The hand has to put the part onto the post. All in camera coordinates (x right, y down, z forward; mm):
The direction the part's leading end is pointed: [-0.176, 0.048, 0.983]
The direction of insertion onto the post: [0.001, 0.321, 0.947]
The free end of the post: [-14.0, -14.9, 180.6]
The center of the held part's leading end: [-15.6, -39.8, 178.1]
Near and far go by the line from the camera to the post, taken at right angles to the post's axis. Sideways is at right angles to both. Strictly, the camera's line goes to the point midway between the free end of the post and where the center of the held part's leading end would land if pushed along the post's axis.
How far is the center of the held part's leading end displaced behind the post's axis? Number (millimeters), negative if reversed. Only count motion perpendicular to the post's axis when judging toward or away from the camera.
23

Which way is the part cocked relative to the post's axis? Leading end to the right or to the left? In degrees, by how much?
7.2° left

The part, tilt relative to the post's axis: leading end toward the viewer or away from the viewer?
away
